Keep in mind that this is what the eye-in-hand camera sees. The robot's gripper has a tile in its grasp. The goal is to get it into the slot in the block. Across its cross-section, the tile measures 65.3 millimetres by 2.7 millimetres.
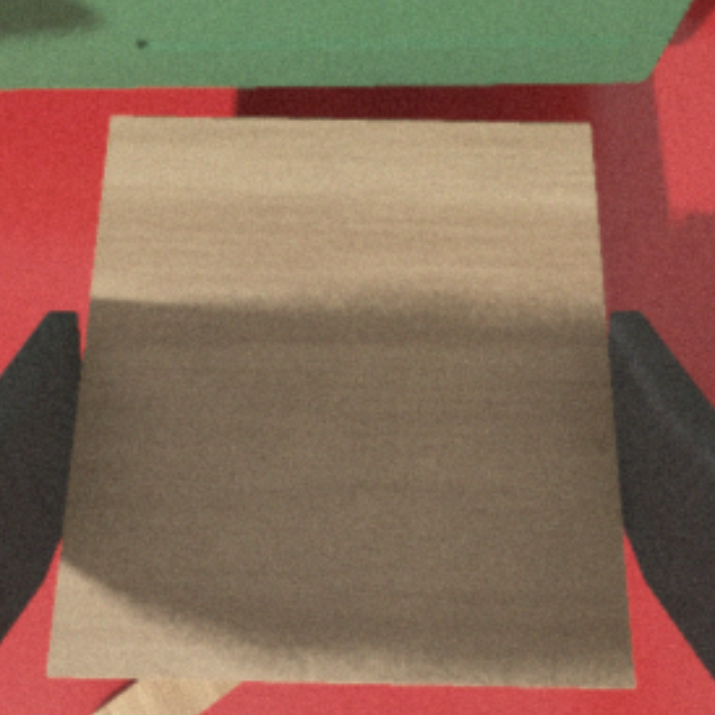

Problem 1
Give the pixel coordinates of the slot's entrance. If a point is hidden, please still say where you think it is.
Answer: [384, 43]

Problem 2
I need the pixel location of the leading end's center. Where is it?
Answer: [350, 122]

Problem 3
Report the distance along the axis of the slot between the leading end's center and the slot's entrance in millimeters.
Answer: 8.2 mm

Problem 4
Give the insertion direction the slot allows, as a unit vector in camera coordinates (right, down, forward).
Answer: [0.00, -0.92, 0.39]

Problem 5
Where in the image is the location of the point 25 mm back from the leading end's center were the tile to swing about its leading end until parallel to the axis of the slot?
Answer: [350, 304]

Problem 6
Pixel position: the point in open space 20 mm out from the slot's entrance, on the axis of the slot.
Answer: [386, 186]

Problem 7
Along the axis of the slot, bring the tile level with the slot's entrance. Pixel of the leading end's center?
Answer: [350, 68]

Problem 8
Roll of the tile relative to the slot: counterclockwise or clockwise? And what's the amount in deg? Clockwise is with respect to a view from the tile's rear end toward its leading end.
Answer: 2° clockwise

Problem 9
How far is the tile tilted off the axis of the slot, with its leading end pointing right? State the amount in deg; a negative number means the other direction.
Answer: 1

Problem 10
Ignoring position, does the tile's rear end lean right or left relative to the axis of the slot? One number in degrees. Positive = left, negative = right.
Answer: 1

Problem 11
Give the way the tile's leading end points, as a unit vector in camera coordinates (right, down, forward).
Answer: [0.02, -0.90, 0.43]

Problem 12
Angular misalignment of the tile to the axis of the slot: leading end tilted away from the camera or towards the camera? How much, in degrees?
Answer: 2° away

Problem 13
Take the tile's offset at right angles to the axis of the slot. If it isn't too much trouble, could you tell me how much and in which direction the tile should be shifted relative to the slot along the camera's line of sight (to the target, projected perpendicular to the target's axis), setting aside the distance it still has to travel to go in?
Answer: 8.2 mm toward the camera

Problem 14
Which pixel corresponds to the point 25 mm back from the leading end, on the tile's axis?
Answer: [347, 302]
